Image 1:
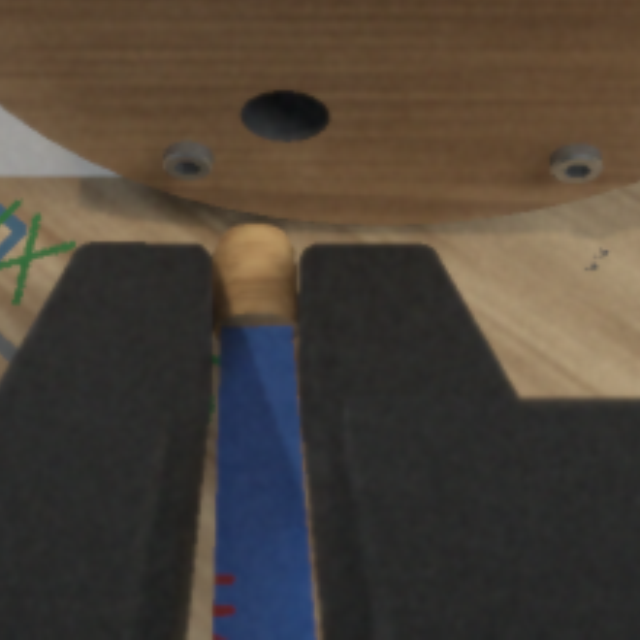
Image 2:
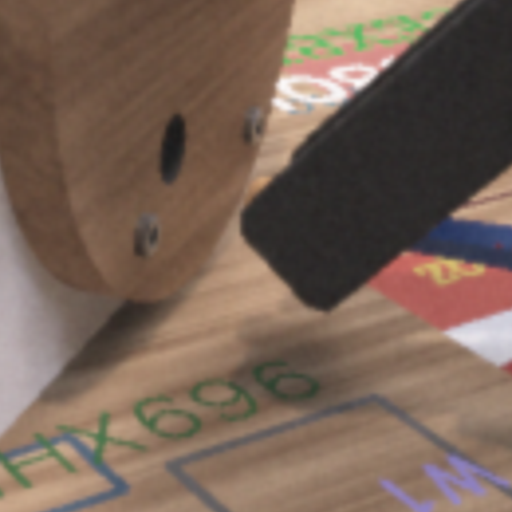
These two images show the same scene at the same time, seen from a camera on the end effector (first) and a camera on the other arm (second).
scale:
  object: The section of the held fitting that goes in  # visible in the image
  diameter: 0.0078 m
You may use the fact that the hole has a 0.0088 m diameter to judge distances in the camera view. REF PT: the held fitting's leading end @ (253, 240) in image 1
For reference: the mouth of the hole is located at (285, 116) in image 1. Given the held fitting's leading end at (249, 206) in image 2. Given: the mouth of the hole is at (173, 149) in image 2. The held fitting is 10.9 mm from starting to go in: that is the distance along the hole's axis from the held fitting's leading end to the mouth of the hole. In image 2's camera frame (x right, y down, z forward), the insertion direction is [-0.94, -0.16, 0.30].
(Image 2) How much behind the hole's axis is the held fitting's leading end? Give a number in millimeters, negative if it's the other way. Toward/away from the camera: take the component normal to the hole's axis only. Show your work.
Image 2: leading end at (249, 206), hole at (173, 149)
Image 1: leading end at (253, 240), hole at (285, 116)
Let g be the gap along the axis, d the offset away from image 2's camera, and s the offset downward in image 2
s ≈ 5.4 mm
In image 2 it looks 10.0 mm out along the axis: 0.94 g + 0.33 d = 10.0
In image 1 it looks -2.7 mm across the axis (right is positive): 0.93 d - 0.36 s = -2.7
Solving: g = 10.9 mm, d = -0.8 mm
Final answer: -0.8

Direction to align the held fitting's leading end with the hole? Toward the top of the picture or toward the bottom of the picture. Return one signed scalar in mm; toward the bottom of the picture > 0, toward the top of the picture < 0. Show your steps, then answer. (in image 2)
Leading end at (249, 206), hole at (173, 149)
Gap along the axis ≈ 10.9 mm
Pushed straight in, it lands at (164, 193)
Its miss has a component of 44.5 px toward the bottom of the picture
Scale that way ≈ 8.31 px/mm
Offset = 44.5 / 8.31 = 5.4 mm
Final answer: -5.4

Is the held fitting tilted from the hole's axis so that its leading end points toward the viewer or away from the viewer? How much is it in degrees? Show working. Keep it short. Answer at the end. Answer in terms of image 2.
If it were straight, the held fitting would be seen about 74° from end-on
It's seen about 77° from end-on
Its back end leans 77 - 74 = 3° away from the viewer, so its leading end points toward the viewer
Final answer: toward, 3°
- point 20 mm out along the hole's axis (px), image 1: (280, 308)
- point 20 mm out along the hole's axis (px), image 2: (332, 173)
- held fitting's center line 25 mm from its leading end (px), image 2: (460, 239)
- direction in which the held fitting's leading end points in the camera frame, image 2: [-0.96, -0.15, 0.24]
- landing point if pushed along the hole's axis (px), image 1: (258, 142)
